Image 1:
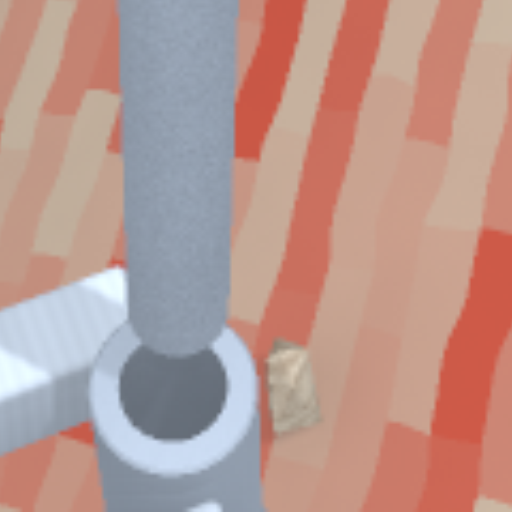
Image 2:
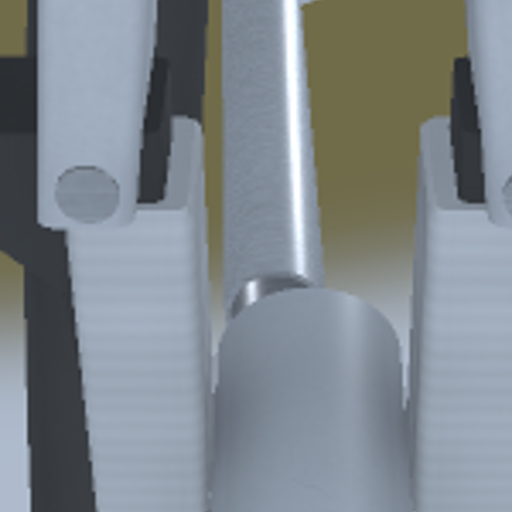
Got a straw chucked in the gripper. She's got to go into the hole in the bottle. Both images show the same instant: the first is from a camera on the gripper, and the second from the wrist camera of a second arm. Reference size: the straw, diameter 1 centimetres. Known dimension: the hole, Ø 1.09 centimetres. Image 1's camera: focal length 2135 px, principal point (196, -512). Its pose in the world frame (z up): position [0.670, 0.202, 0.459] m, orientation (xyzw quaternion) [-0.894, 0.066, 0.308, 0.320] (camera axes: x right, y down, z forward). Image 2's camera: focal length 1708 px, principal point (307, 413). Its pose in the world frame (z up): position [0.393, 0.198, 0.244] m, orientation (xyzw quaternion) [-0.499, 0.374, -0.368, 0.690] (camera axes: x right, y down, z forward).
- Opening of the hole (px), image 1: (173, 386)
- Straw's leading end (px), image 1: (178, 307)
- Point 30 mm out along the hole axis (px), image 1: (159, 239)
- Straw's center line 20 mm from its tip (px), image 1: (178, 195)
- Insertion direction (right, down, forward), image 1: [0.03, 0.73, 0.68]
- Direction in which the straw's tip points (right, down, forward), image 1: [-0.01, 0.76, 0.65]
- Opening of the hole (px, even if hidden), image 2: (309, 356)
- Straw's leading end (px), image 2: (275, 312)
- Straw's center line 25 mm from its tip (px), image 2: (269, 176)
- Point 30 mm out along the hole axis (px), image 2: (306, 170)
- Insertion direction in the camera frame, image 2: [0.01, 0.68, -0.73]
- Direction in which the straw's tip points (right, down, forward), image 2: [0.04, 0.64, -0.77]
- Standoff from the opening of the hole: 9.1 mm
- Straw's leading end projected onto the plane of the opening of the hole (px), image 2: (275, 374)
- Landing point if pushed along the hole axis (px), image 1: (181, 349)
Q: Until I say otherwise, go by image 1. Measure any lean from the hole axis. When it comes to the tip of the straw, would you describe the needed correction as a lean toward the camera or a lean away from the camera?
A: Away
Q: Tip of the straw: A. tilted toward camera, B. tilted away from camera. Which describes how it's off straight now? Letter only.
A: A
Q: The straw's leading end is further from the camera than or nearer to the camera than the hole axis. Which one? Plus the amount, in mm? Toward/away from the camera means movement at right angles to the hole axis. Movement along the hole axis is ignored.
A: 3.7 mm further
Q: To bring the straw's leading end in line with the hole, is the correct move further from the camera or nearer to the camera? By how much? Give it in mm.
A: 3.7 mm nearer
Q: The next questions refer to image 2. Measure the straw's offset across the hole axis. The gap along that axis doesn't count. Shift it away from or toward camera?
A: Toward
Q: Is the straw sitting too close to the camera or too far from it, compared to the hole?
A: Too far
